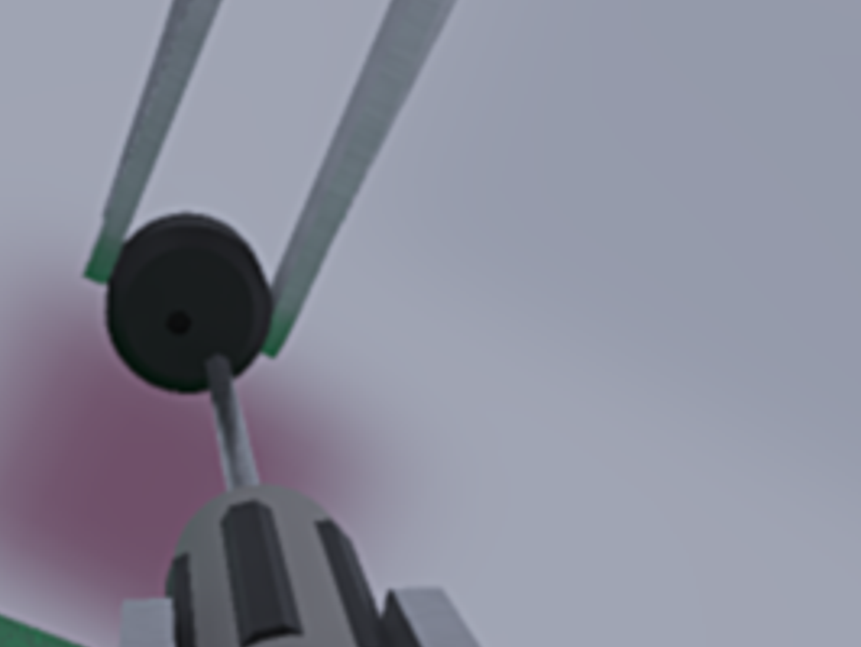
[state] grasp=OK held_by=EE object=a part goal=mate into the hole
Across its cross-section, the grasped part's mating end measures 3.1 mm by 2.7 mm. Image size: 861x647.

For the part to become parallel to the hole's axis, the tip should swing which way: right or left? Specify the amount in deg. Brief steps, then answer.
Tip at (217, 366)
50 mm back along its center line: (238, 466)
If it were straight, that would be at (238, 466)
The difference has a component of 0.0 px right
At about 10.3 px/mm, that's 0.0 / 10.3 = 0.0 mm
Its rear end leans asin(0.0 / 50) = 0° that way
Answer: 0°
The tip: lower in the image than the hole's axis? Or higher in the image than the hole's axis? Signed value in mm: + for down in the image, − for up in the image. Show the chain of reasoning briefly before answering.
Tip at (217, 366), hole at (178, 322)
Gap along the axis ≈ 6.4 mm
Pushed straight in, it lands at (215, 356)
Its miss has a component of 33.6 px down in the image
Scale that way ≈ 7.9 px/mm
Offset = 33.6 / 7.9 = 4.3 mm
Answer: 4.3
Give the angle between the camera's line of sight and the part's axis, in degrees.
11°
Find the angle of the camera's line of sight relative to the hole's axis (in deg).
10°
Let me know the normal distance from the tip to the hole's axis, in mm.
6.3 mm
